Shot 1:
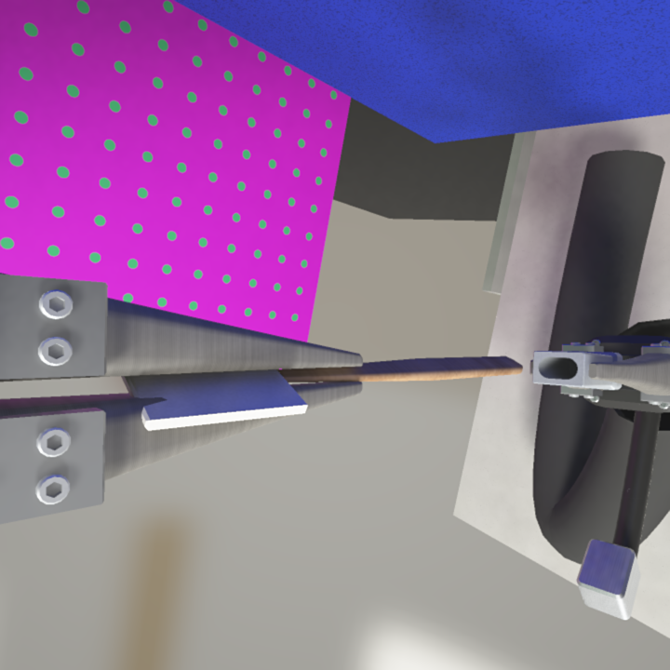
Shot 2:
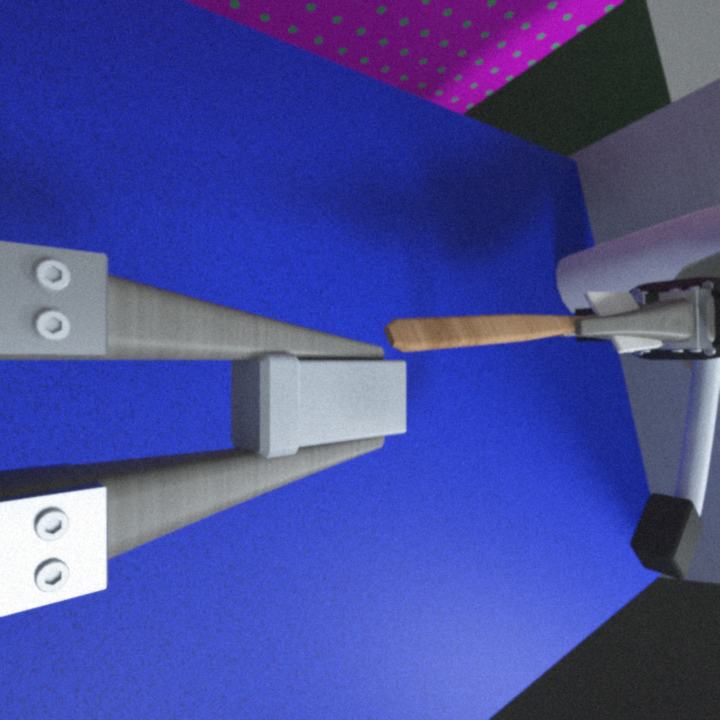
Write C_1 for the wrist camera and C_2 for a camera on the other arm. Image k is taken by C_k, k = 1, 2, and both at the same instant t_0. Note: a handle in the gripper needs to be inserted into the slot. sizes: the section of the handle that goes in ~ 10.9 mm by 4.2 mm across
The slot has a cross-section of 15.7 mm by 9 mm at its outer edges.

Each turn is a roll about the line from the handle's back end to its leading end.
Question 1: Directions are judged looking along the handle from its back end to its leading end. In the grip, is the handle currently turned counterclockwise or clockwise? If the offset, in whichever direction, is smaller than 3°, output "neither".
clockwise
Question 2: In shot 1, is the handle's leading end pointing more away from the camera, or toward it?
away
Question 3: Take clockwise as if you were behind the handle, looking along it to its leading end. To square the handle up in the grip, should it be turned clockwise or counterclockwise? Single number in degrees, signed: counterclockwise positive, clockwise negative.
29
